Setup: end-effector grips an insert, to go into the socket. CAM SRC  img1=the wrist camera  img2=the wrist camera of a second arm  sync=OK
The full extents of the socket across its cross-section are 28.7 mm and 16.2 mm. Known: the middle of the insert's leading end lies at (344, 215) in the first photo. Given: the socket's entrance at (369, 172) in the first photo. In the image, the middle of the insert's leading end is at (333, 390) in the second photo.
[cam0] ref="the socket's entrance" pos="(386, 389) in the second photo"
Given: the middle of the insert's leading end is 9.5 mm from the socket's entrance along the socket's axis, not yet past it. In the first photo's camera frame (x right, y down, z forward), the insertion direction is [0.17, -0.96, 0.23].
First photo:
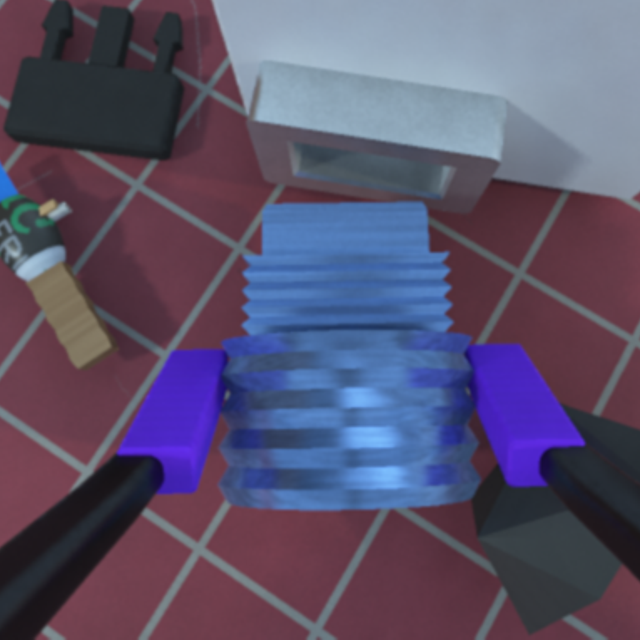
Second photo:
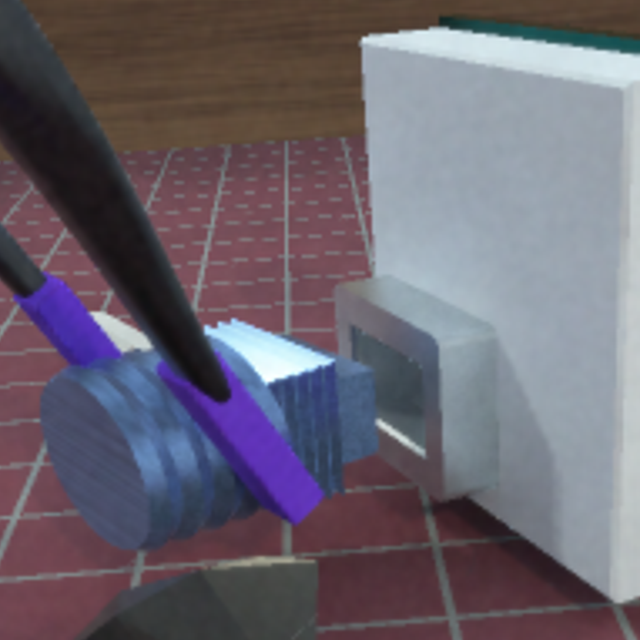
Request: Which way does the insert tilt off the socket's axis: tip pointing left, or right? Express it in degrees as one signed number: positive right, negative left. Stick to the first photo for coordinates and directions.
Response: -11

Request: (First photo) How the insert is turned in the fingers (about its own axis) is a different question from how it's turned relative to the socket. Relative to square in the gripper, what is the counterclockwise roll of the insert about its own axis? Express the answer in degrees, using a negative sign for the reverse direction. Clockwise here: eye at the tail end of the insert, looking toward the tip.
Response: 0
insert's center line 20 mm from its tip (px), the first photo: (346, 324)
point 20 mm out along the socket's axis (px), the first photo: (351, 274)
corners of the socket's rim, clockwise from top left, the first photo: (291, 143), (451, 168), (438, 197), (297, 175)
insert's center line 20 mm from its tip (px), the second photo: (241, 418)
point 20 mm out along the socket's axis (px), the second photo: (288, 411)
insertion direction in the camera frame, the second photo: [0.89, -0.26, 0.37]
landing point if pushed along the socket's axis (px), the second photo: (379, 380)
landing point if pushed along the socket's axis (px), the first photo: (352, 167)

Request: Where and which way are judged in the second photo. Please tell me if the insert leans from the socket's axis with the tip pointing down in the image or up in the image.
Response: up
